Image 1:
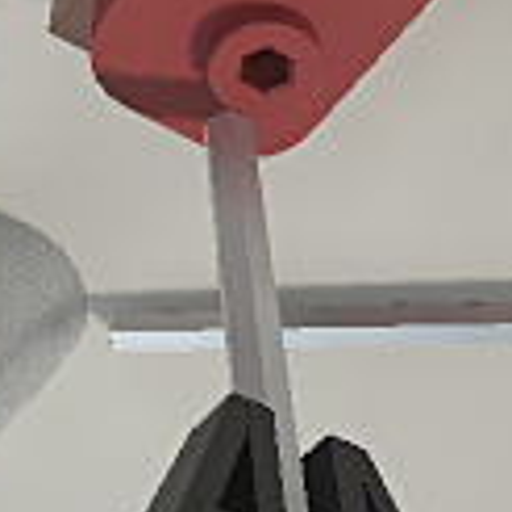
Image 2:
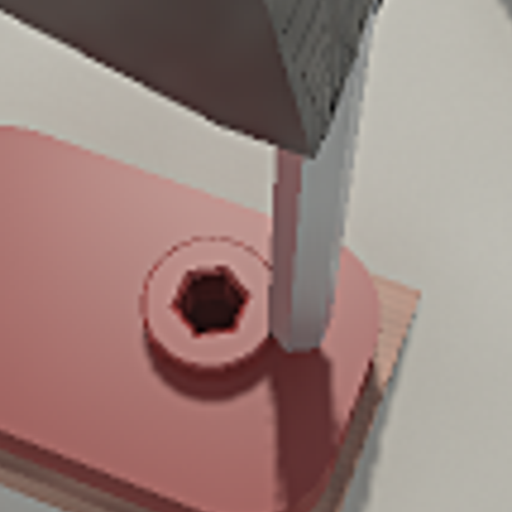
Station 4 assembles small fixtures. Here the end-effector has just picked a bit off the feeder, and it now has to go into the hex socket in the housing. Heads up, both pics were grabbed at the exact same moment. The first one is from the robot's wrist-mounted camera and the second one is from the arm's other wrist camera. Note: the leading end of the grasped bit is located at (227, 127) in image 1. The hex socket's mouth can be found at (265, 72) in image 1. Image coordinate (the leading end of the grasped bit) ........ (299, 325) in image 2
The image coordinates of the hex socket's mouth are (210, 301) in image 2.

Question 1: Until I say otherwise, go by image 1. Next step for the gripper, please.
Swing the bit's back end 3° left and 2° towards the camera, pivoting on its tip. Shift the bit 5 mm right and 7 mm towards the camera. Then push it straight in.
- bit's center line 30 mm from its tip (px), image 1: (251, 319)
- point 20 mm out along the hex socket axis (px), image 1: (274, 187)
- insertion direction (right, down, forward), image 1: [0.00, -0.62, 0.78]
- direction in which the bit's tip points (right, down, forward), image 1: [-0.05, -0.65, 0.76]
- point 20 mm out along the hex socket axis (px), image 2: (201, 217)
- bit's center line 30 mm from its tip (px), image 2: (313, 171)
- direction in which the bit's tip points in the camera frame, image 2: [0.03, 0.40, 0.91]
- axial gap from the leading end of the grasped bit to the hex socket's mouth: 0 mm
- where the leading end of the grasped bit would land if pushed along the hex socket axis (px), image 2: (299, 326)
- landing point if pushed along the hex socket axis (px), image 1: (227, 125)
